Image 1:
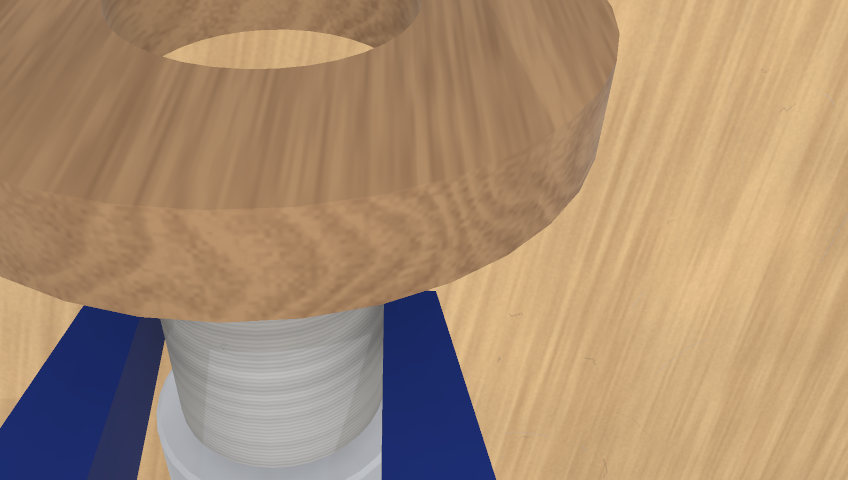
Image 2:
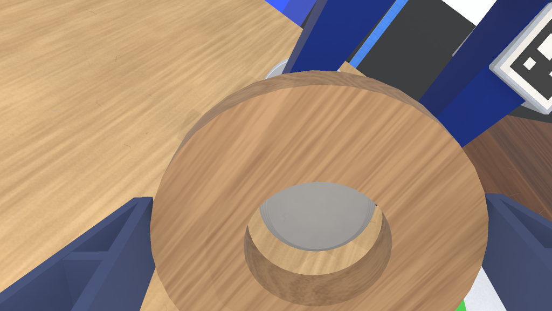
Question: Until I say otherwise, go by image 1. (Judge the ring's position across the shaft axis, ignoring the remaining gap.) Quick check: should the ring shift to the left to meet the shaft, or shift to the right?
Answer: It should shift to the left.
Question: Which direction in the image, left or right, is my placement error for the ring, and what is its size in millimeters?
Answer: Right, 1.8 mm
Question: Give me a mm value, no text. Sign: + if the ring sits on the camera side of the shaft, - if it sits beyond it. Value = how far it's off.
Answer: 0.9
